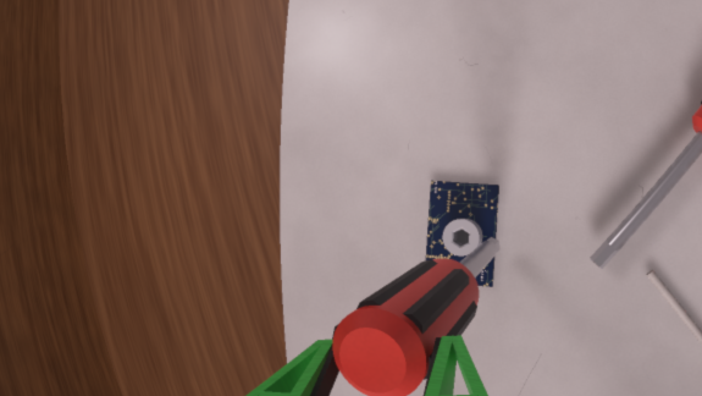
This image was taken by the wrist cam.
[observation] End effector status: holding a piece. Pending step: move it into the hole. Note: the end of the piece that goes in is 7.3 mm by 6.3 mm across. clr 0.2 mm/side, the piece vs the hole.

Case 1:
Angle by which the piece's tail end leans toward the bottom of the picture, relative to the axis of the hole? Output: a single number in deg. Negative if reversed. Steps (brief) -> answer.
Leading end at (492, 245)
50 mm back along its center line: (464, 272)
If it were straight, that would be at (471, 256)
The difference has a component of 16.1 px toward the bottom of the picture
At about 3.04 px/mm, that's 16.1 / 3.04 = 5.3 mm
Its tail end leans asin(5.3 / 50) = 6° that way, so its leading end points toward the top of the picture
Answer: 6
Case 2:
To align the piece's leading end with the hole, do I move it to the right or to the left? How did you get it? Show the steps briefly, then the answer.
Leading end at (492, 245), hole at (460, 237)
Gap along the axis ≈ 3.4 mm
Pushed straight in, it lands at (493, 244)
Its miss has a component of 32.5 px to the right
Scale that way ≈ 2.34 px/mm
Offset = 32.5 / 2.34 = 13.9 mm
Answer: Left
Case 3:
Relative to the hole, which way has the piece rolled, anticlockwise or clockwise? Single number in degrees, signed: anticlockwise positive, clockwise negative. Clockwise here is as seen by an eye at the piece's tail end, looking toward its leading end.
10
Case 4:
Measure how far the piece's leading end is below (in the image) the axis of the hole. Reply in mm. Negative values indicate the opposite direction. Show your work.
Leading end at (492, 245), hole at (460, 237)
Gap along the axis ≈ 3.4 mm
Pushed straight in, it lands at (493, 244)
Its miss has a component of 6.8 px toward the bottom of the picture
Scale that way ≈ 2.35 px/mm
Offset = 6.8 / 2.35 = 2.9 mm
Answer: 2.9
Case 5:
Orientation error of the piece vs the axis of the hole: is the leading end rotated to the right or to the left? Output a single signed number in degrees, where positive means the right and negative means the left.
3
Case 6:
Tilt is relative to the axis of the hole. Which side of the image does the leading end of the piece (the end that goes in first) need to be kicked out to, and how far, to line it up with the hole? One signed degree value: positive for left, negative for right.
3°
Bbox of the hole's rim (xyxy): [452, 229, 468, 246]
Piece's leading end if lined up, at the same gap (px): (459, 238)
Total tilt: 7 deg
